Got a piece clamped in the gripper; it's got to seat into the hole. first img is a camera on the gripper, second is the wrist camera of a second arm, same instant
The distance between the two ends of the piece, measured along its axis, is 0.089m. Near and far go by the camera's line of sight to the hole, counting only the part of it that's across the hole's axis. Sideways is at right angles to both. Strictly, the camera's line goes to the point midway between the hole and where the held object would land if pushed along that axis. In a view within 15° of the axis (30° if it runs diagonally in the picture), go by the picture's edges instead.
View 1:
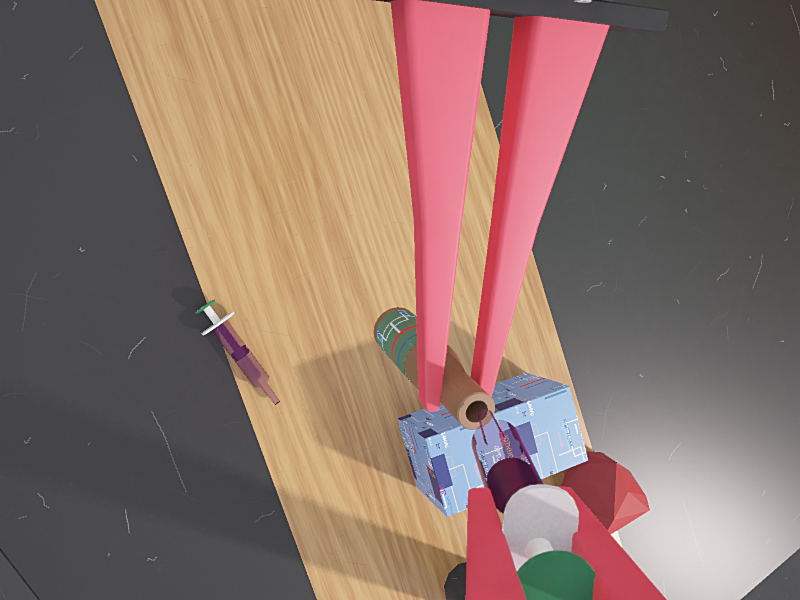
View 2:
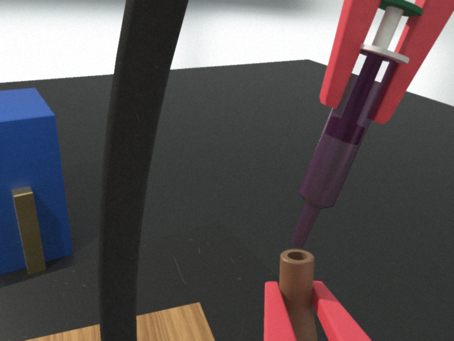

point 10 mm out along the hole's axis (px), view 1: (491, 426)
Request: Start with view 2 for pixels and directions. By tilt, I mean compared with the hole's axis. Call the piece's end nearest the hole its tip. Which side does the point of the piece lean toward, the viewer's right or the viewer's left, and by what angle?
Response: The viewer's left, 18°
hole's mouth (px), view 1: (476, 411)
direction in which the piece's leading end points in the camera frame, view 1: [-0.03, -0.21, 0.98]
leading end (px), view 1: (485, 416)
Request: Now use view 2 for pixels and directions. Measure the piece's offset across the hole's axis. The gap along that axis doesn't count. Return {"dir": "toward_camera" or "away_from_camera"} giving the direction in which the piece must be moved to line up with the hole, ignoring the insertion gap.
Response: {"dir": "away_from_camera"}
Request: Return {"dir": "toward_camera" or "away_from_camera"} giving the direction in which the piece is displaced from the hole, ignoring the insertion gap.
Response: {"dir": "toward_camera"}
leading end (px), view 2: (297, 244)
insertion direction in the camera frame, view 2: [0.00, 0.97, 0.23]
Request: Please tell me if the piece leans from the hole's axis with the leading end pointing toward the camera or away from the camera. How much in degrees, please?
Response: away, 1 degree
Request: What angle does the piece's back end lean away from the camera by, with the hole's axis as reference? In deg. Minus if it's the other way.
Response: -1
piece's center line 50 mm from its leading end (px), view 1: (516, 494)
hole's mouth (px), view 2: (297, 255)
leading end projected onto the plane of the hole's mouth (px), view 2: (296, 256)
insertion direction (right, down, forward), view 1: [-0.32, -0.29, 0.90]
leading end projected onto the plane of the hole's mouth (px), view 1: (478, 409)
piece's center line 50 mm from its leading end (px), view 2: (349, 119)
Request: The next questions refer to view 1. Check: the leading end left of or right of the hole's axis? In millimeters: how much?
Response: right, 0.9 mm
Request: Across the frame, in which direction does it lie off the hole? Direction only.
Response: right
